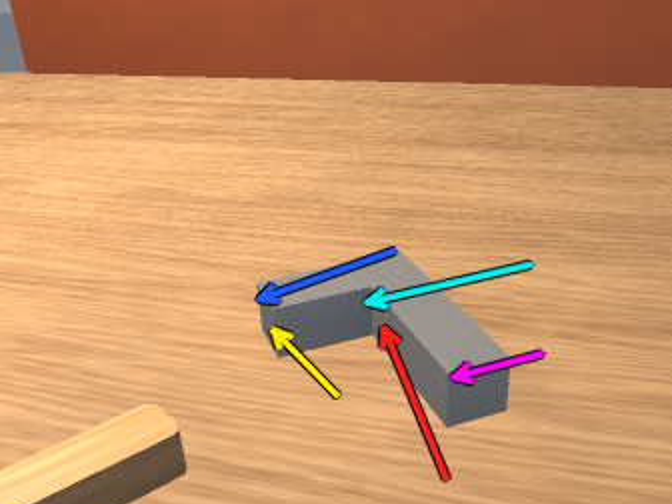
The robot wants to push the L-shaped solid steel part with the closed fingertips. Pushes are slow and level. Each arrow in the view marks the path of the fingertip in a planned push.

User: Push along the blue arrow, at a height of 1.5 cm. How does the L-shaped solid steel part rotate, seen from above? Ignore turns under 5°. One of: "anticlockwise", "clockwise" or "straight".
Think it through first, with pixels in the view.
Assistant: The push goes from [393, 251] to [259, 299].
In the view, it goes mostly left.
The center of mass is at [386, 323]. Projected to the push's height, it's at [386, 313].
The push's line passes above the center of mass.
Pushing left, above the center of mass, turns it counterclockwise.
Answer: anticlockwise
